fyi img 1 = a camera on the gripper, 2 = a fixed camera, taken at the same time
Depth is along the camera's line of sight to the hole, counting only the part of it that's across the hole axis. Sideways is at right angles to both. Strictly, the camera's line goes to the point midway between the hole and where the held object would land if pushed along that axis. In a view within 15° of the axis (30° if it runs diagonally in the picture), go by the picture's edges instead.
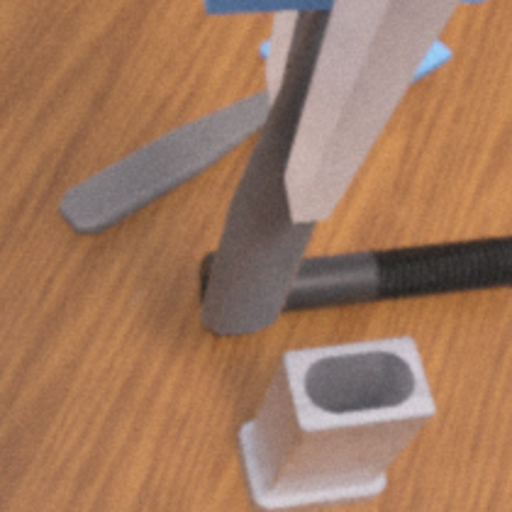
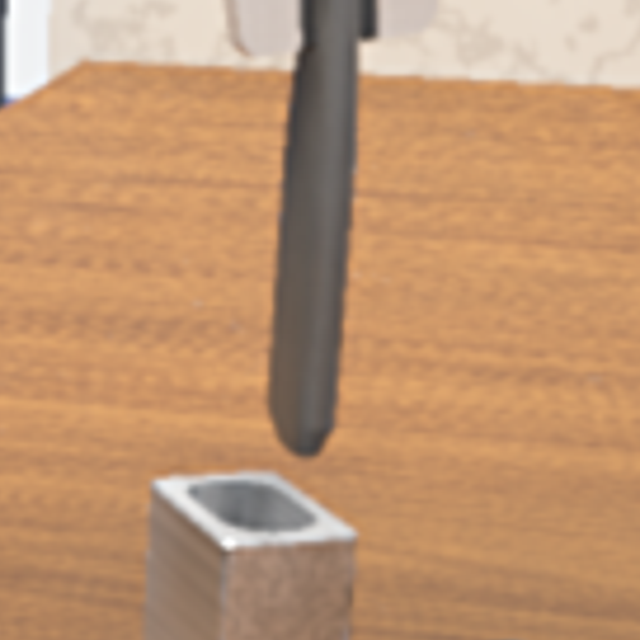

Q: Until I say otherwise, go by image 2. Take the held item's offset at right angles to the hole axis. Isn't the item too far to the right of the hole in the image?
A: Yes

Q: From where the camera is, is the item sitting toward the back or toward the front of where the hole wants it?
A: back
